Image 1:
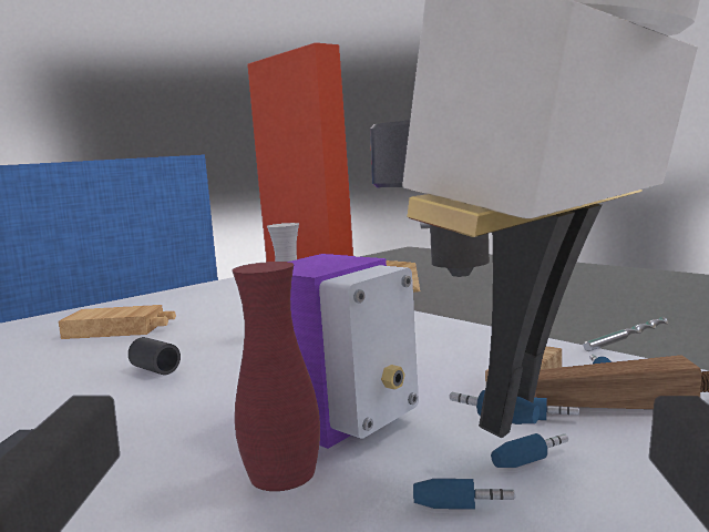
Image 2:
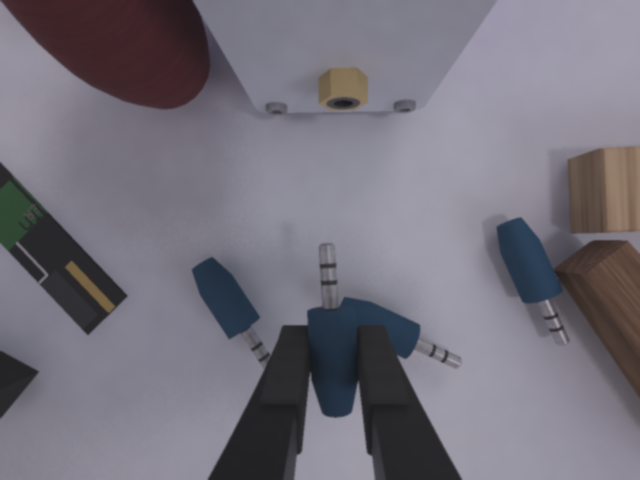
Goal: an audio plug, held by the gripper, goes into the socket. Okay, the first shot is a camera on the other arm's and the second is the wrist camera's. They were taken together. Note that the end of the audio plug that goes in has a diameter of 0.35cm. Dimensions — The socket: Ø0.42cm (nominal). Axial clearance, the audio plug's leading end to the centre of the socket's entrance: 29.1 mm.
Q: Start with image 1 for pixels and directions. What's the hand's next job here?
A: Tilt the audio plug's rear end 3 degrees toward the viewer, pivoting on its tip. Move the audio plug 2.0 mm toward the top of the picture and 3.0 mm away from the viewer. Then push it straight in.
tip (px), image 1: (450, 396)
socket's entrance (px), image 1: (398, 378)
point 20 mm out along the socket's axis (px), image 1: (436, 387)
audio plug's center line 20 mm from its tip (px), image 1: (497, 406)
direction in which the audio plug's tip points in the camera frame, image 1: [-0.79, -0.05, 0.62]
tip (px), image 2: (326, 243)
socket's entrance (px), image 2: (343, 103)
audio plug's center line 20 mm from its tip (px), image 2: (332, 338)
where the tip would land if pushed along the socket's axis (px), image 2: (325, 104)
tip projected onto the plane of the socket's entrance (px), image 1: (393, 381)
